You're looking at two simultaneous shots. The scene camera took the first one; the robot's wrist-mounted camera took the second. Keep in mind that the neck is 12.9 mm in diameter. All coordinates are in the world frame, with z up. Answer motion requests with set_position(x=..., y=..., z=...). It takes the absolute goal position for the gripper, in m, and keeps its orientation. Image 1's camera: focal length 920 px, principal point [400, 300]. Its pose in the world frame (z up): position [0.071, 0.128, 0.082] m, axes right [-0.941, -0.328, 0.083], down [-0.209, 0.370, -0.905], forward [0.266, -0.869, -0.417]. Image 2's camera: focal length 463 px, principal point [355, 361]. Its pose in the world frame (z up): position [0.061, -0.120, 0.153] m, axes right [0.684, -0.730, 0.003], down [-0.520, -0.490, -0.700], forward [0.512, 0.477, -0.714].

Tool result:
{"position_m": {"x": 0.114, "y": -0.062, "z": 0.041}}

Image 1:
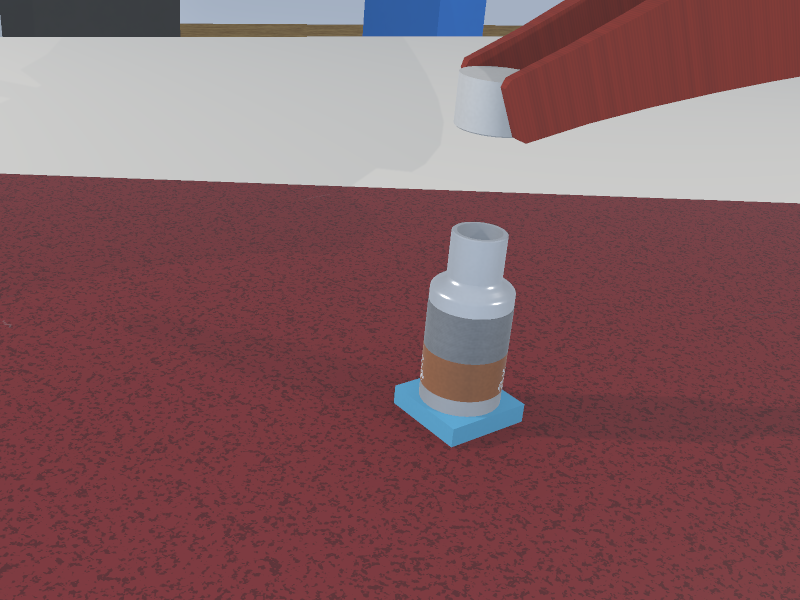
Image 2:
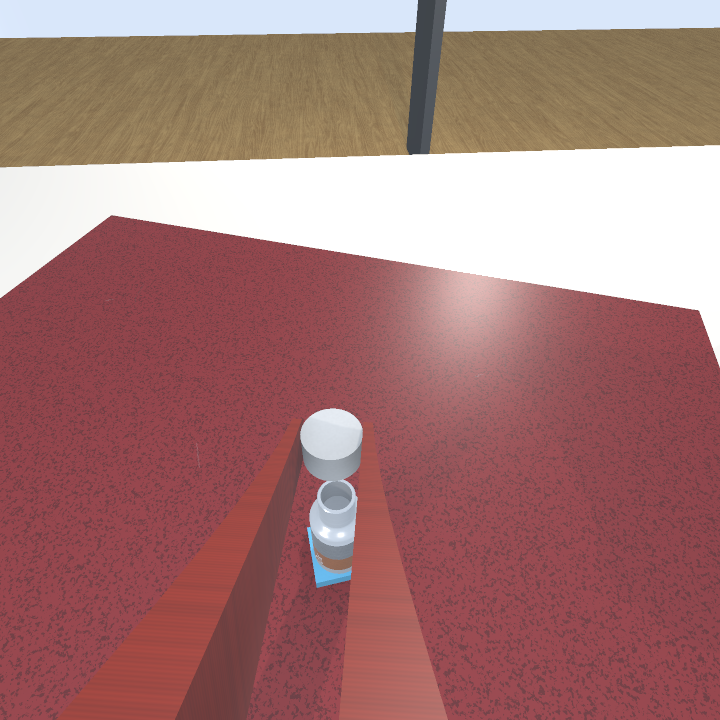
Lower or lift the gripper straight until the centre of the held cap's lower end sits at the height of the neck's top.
set_position(x=0.114, y=-0.062, z=0.017)

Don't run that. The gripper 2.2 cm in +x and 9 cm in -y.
set_position(x=0.136, y=-0.152, z=0.041)
